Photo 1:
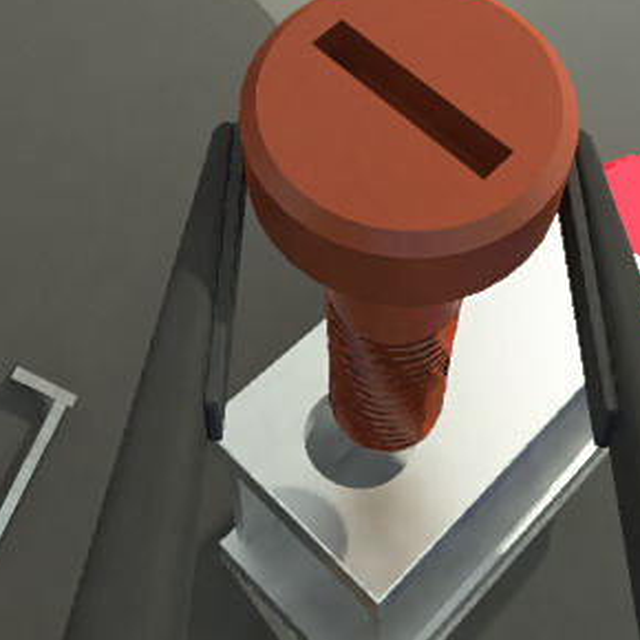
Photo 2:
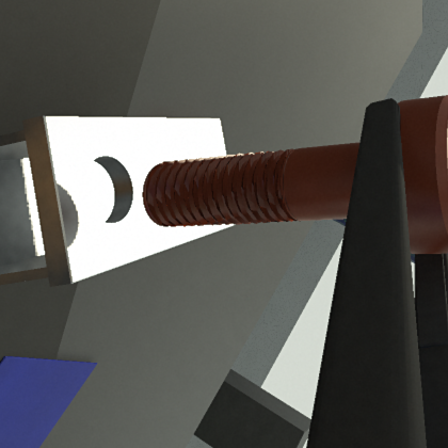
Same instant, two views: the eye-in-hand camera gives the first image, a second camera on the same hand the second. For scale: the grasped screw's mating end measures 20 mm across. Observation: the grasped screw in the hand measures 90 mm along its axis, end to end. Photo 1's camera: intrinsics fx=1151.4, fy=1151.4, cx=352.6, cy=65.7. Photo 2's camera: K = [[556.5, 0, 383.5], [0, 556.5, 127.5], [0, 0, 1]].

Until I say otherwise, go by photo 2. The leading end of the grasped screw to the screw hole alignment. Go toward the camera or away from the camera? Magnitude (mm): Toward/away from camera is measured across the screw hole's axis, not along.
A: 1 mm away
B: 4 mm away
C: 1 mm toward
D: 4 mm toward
C
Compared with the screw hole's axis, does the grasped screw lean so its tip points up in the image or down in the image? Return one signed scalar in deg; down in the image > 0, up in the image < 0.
-5
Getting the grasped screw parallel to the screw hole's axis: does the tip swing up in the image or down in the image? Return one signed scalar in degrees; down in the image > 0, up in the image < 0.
5
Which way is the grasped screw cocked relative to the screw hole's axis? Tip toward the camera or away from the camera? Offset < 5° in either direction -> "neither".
Away
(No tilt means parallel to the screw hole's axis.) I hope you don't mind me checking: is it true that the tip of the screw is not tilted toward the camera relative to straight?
Yes
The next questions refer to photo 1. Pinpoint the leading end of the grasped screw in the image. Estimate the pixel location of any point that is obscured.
(385, 398)
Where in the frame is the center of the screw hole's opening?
(359, 434)
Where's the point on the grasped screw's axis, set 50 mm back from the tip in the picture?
(396, 264)
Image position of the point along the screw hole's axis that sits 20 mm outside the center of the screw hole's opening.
(361, 379)
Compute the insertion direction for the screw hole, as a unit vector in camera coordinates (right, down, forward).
[-0.02, 0.71, 0.71]
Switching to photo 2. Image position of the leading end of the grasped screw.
(165, 194)
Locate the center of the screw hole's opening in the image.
(109, 189)
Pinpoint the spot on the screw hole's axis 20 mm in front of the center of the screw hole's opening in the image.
(166, 178)
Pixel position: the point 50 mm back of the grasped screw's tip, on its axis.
(315, 183)
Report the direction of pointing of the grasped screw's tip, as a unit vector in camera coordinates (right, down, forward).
[-0.93, 0.10, 0.34]
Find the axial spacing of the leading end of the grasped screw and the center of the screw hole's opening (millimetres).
18 mm
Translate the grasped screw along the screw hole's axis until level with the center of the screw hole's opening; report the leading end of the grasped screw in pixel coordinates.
(115, 203)
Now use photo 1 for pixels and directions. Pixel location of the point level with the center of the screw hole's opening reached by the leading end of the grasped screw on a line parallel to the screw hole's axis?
(382, 446)
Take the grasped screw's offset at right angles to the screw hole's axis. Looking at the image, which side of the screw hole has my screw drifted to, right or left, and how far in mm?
Right, 4 mm
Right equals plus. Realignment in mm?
-4 mm
